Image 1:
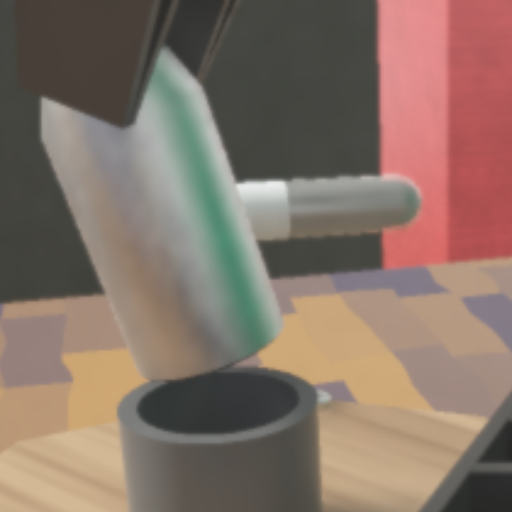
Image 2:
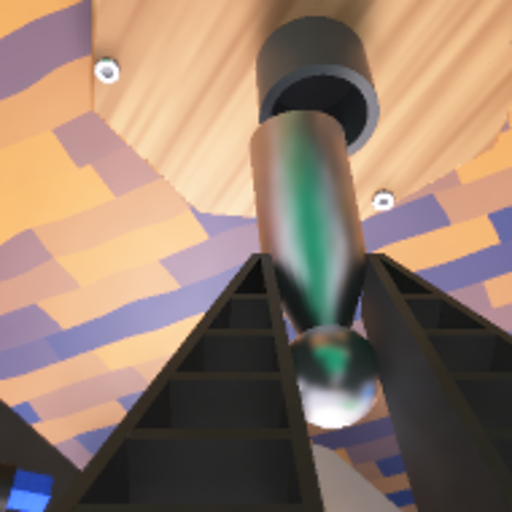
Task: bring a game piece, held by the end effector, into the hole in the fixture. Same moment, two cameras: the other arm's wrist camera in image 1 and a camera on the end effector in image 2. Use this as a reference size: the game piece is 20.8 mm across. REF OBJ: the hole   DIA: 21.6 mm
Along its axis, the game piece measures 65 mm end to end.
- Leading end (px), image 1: [212, 348]
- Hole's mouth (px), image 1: [219, 401]
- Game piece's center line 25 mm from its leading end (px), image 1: [146, 174]
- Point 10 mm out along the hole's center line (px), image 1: [213, 331]
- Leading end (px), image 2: [296, 140]
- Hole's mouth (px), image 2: [319, 117]
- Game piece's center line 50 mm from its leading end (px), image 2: [326, 348]
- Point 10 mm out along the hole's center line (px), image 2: [323, 144]
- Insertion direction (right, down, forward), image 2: [0.00, -0.70, 0.72]
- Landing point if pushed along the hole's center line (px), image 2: [294, 126]
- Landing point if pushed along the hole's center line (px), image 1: [215, 386]
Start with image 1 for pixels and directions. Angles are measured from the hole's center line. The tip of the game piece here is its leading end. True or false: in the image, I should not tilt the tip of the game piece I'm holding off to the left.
False
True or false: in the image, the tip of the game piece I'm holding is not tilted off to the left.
True
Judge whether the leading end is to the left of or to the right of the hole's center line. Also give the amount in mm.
0 mm
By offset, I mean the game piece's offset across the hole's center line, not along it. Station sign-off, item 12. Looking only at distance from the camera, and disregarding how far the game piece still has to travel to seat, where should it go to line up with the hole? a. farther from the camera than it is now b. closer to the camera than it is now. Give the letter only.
b
